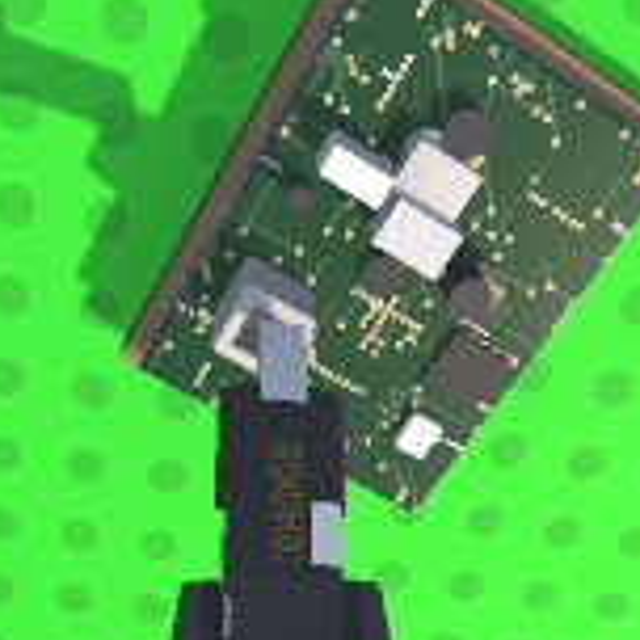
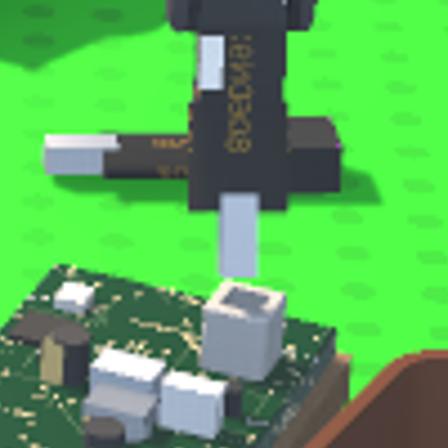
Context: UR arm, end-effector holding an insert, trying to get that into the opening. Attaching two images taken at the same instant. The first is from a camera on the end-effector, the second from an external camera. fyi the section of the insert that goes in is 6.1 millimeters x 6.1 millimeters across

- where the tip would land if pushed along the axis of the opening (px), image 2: (234, 307)
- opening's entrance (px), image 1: (263, 336)

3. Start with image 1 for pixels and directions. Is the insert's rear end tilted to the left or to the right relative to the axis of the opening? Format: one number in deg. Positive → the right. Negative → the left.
-1.8
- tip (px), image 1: (281, 337)
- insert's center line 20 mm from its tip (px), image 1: (280, 449)

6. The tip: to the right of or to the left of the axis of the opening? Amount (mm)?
2.6 mm right

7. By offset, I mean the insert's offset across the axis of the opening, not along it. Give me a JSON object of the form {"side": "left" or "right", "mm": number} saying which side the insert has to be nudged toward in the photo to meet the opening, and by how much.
{"side": "left", "mm": 2.6}
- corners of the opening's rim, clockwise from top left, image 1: (254, 304), (296, 328), (271, 366), (230, 344)
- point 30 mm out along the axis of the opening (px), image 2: (260, 143)
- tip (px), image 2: (236, 275)

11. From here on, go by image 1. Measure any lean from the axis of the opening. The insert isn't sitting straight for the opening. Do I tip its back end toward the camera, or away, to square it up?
Toward

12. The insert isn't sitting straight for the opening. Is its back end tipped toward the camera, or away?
Away
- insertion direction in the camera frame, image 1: [-0.02, -0.59, 0.80]

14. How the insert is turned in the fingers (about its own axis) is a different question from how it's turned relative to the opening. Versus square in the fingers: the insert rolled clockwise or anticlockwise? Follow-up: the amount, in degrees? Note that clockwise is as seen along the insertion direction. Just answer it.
6.6° clockwise
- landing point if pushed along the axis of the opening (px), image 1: (280, 320)

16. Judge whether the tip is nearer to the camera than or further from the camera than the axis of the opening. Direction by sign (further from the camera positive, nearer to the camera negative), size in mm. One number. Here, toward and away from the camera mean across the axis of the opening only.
-2.4

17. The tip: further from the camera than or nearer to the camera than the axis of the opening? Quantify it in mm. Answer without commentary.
2.4 mm nearer
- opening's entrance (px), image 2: (245, 299)
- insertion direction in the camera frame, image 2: [0.00, 0.89, 0.46]

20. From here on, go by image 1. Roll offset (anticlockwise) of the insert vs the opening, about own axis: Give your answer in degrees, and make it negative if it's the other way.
24.4

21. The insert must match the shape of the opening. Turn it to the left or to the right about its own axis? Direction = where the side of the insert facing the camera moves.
right
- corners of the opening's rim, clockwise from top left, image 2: (232, 286), (271, 295), (258, 313), (219, 303)

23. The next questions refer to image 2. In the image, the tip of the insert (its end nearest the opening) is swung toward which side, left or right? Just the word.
right

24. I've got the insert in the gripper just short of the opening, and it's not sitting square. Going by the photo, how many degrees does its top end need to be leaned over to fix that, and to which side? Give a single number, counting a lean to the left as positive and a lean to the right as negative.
-4.5°

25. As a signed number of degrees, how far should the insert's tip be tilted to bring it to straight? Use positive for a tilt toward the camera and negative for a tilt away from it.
-22.8°

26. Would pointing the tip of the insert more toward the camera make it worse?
Yes
